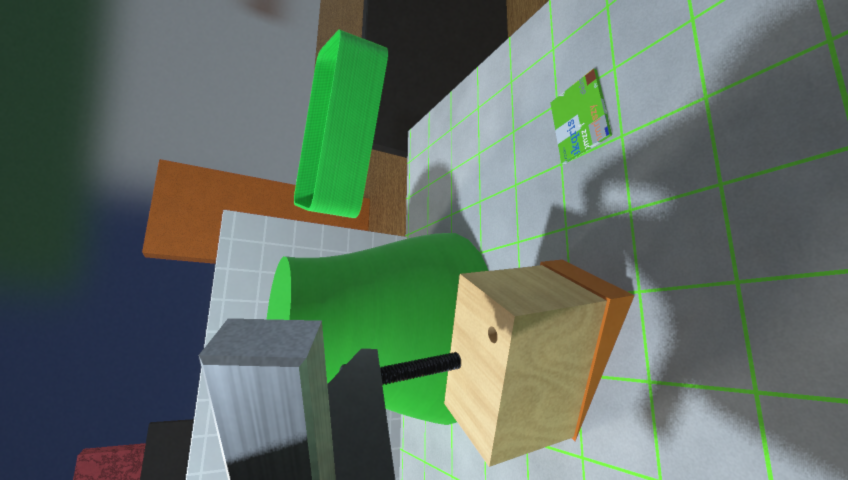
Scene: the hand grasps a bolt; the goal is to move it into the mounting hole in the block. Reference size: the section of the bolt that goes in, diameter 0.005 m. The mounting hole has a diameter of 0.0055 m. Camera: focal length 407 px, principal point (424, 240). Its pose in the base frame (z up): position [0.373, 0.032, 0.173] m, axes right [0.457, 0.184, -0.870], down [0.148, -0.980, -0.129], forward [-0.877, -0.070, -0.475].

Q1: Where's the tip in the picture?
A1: (457, 360)
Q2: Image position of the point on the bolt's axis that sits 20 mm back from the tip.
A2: (393, 373)
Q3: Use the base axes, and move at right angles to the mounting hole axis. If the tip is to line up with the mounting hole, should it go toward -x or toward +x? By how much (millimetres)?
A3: -x, 7.7 mm
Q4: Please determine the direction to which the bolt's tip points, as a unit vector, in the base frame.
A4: [0.02, 0.18, -0.98]
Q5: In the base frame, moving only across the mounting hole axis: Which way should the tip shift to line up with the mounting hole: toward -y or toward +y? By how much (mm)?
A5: +y, 2.0 mm
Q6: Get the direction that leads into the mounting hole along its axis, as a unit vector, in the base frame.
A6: [0.03, 0.19, -0.98]
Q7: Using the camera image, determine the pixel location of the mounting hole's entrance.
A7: (492, 334)
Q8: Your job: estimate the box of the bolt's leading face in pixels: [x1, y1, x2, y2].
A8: [453, 351, 462, 368]
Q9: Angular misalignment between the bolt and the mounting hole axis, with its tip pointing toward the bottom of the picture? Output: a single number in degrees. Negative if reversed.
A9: 0.1
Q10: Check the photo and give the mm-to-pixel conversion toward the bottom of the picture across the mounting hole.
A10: 3.2
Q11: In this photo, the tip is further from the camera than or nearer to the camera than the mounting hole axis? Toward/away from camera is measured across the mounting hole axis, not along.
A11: Nearer
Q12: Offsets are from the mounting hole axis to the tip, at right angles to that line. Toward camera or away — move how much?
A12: 5.9 mm away from the camera.
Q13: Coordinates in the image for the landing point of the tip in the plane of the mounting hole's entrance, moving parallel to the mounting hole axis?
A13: (506, 349)
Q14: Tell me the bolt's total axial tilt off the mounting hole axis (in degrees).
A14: 1.2 degrees
